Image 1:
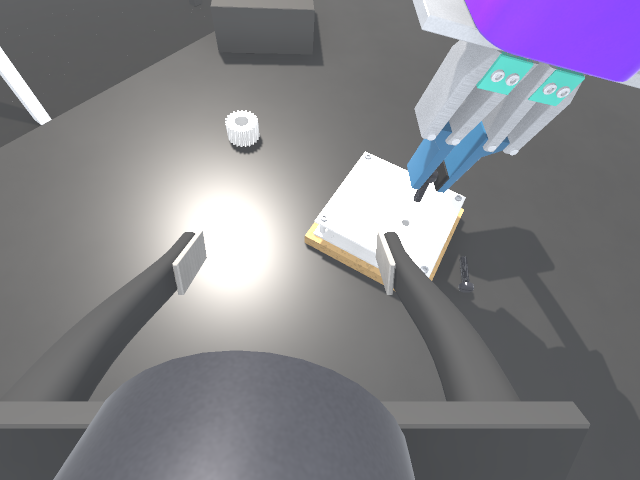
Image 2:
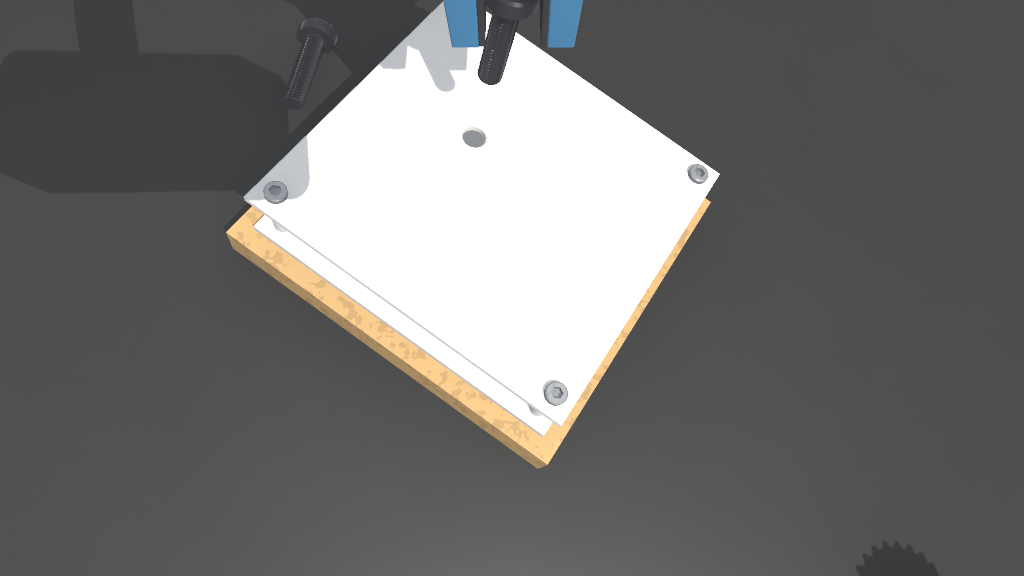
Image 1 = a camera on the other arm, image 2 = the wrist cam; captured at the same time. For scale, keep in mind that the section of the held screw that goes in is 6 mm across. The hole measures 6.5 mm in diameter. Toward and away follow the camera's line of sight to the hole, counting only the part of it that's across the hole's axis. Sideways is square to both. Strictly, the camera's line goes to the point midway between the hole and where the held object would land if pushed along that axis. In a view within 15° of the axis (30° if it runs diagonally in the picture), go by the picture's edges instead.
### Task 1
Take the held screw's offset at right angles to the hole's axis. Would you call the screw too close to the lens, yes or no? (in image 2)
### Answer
Yes
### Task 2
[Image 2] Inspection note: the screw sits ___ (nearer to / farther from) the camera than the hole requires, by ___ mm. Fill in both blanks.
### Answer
Nearer to, 1.3 mm
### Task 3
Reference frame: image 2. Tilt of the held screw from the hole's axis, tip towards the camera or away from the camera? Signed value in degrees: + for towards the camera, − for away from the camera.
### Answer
0
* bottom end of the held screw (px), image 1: [417, 199]
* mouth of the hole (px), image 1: [406, 222]
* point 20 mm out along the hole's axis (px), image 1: [413, 207]
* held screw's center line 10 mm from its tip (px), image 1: [421, 190]
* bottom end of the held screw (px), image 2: [489, 75]
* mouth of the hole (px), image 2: [474, 135]
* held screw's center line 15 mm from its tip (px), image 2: [501, 32]
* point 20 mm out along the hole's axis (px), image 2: [486, 92]
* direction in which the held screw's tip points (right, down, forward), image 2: [-0.20, 0.34, 0.92]
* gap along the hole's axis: 0.0282 m
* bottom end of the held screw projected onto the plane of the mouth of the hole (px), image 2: [472, 139]
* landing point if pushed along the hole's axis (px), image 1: [406, 221]
